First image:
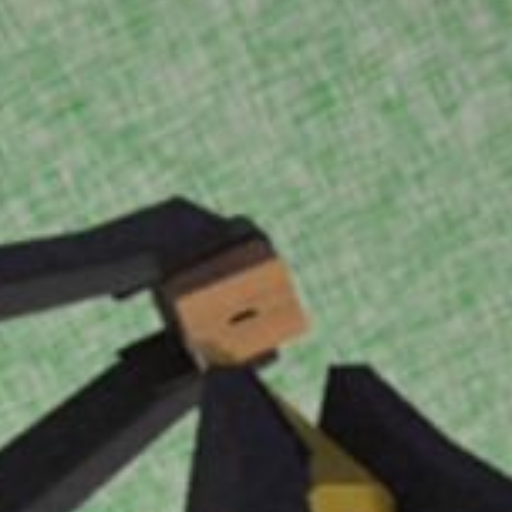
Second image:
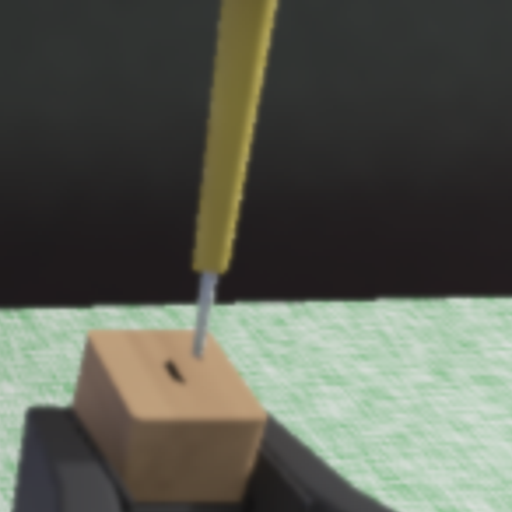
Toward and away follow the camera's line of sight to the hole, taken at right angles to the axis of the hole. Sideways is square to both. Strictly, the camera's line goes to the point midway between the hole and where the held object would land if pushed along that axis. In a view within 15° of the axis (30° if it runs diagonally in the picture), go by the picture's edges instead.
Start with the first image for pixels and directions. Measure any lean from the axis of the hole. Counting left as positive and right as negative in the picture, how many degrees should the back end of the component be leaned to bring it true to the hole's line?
-2.5°
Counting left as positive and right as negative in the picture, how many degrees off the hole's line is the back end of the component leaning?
2.5°
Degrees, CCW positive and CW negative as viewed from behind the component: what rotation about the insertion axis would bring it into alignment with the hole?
26.0°
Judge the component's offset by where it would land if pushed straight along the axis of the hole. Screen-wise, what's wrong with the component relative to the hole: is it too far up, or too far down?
It's too far down on the screen.
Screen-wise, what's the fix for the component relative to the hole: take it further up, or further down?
Take it further up on the screen.
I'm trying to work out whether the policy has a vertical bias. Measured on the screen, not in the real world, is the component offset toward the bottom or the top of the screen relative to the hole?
Bottom
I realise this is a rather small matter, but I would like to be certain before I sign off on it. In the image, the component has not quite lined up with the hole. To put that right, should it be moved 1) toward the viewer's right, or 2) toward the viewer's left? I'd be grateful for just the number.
1
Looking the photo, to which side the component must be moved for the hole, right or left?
Right
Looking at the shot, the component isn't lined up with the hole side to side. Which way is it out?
Left
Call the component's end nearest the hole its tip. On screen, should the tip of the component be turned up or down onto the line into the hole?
up
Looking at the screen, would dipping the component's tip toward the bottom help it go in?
No
